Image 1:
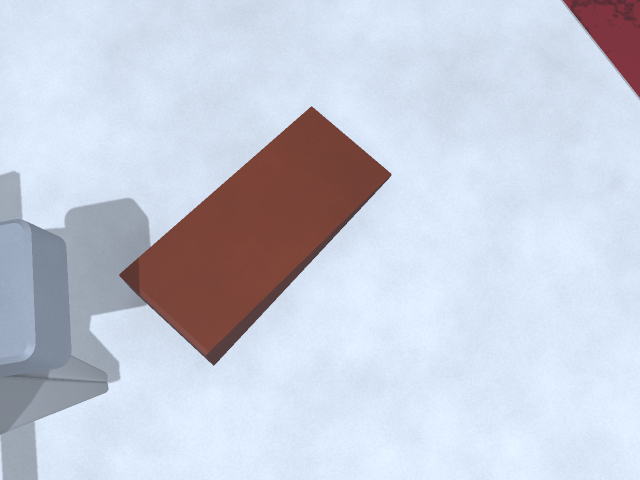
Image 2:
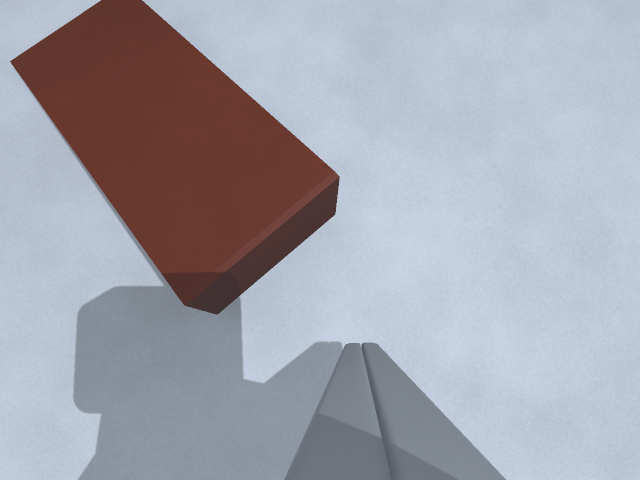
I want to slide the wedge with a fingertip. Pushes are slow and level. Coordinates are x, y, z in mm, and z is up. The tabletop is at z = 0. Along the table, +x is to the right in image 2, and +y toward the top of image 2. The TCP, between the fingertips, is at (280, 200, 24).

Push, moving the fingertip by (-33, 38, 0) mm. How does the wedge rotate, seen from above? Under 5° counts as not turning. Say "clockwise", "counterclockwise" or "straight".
straight

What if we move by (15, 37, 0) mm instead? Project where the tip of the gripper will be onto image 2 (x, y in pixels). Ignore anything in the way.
(414, 208)

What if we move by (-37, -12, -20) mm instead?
(228, 393)
